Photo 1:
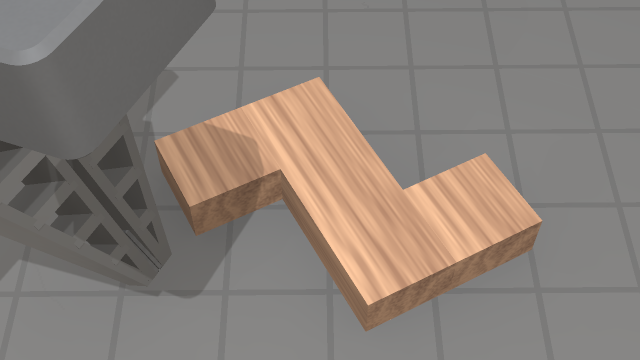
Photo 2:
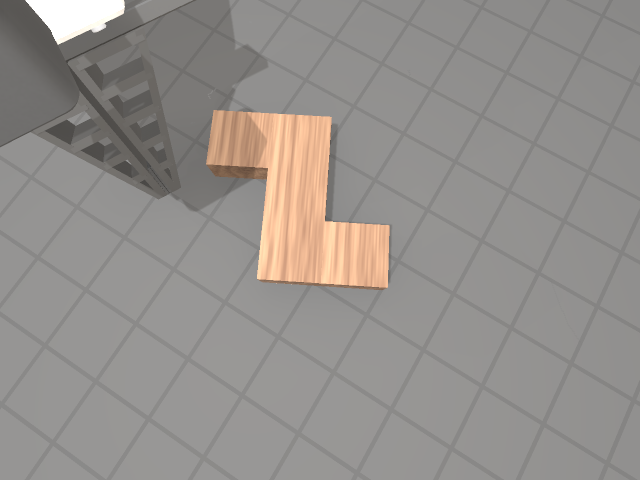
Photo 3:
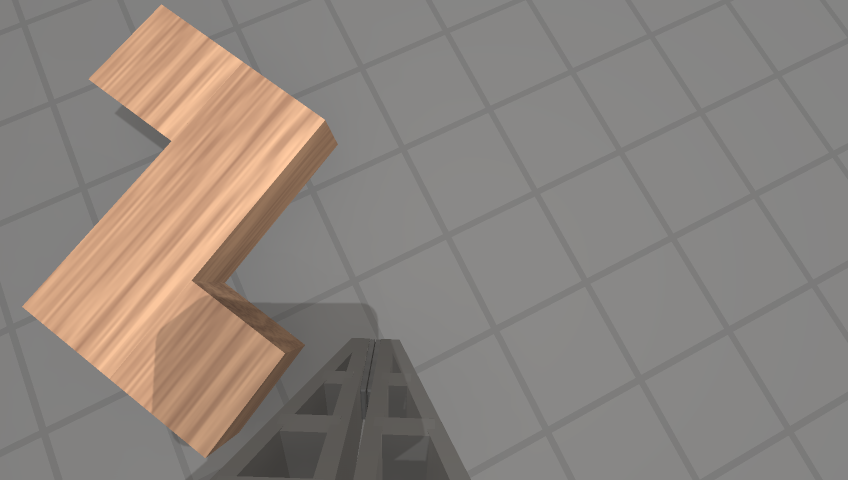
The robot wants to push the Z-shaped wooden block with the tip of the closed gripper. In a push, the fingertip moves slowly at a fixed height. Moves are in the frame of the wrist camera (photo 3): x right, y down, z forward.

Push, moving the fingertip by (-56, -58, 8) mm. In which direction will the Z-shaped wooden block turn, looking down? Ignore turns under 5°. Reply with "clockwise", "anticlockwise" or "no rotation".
anticlockwise

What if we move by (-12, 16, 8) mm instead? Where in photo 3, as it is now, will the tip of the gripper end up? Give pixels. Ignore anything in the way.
(338, 399)
